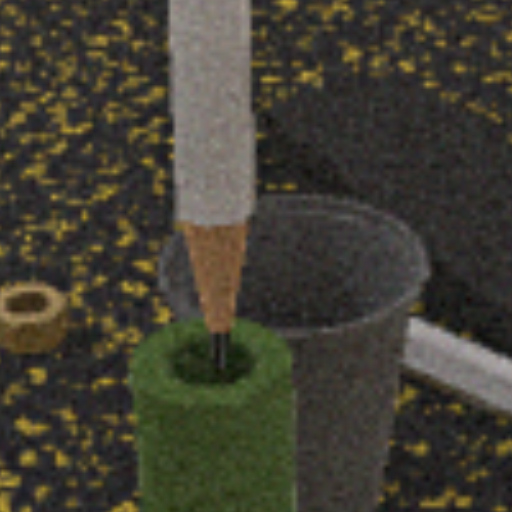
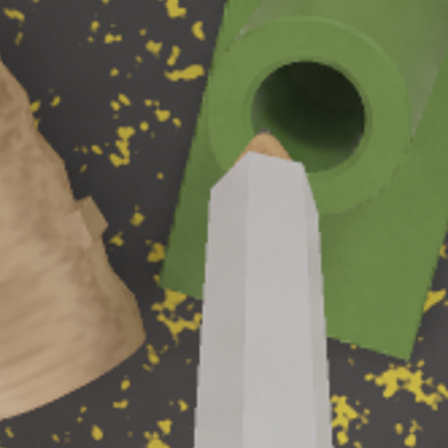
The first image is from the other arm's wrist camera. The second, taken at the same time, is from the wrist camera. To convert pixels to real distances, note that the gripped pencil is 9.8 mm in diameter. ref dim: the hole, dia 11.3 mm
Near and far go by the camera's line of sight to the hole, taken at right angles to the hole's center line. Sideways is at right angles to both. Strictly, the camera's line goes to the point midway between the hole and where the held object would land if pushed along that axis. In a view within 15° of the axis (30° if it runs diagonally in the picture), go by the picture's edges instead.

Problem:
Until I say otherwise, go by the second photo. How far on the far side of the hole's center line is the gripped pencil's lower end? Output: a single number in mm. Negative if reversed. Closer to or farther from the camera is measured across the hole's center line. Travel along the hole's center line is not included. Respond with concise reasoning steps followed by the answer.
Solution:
The second photo: leading end at (264, 132), hole at (306, 119)
The first photo: leading end at (220, 366), hole at (211, 358)
Let g be the gap along the axis, d the offset away from the second photo's camera, and s the offset to the right in the second photo
s ≈ -2.9 mm
In the second photo it looks 3.1 mm out along the axis: 0.32 g + 0.95 d + 0.02 s = 3.1
In the first photo it looks -1.0 mm out along the axis: 0.83 g - 0.26 d + 0.49 s = -1.0
Solving: g = 1.4 mm, d = 2.9 mm
Final answer: 2.9

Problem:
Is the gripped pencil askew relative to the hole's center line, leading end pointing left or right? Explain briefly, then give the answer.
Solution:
Leading end at (264, 132)
50 mm back along its center line: (264, 329)
If it were straight, that would be at (155, 314)
The difference has a component of 101.9 px right
At about 12.93 px/mm, that's 101.9 / 12.93 = 7.9 mm
Its tail end leans asin(7.9 / 50) = 9° that way, so its leading end points left
Final answer: left

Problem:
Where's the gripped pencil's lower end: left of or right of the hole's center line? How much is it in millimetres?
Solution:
left, 2.9 mm
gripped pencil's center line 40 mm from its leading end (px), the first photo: (210, 54)
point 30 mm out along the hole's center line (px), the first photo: (200, 148)
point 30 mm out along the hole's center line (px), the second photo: (253, 216)
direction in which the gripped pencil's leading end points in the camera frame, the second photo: [0.00, -0.35, 0.94]
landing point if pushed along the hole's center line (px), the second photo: (266, 128)
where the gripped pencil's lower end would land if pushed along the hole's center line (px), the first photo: (220, 375)

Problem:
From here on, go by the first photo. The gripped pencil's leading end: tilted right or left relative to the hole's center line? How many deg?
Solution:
left, 1°

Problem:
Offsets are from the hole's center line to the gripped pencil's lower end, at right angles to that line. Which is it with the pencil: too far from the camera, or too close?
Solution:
Too close to the camera, 3.9 mm.

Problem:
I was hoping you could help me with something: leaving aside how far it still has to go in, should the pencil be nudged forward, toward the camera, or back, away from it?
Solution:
back

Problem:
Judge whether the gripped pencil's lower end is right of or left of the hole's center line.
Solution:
right

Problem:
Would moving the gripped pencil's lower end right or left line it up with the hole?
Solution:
left
